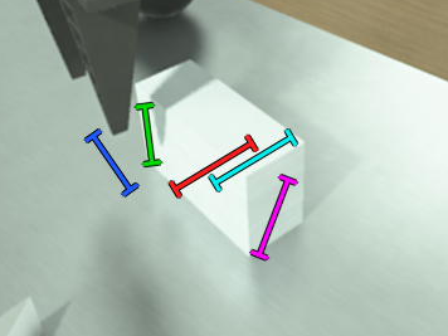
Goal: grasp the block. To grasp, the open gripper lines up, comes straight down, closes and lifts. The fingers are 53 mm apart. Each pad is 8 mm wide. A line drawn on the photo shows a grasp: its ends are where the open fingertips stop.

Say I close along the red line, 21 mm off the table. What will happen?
It's held firmly, and lifts cleanly.
